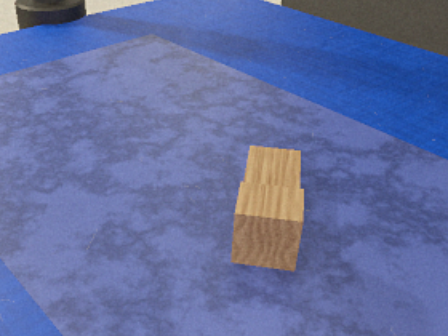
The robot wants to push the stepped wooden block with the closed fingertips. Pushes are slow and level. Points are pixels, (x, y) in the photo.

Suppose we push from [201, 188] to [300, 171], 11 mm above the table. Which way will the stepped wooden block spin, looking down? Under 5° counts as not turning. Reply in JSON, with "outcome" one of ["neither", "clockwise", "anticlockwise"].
{"outcome": "clockwise"}
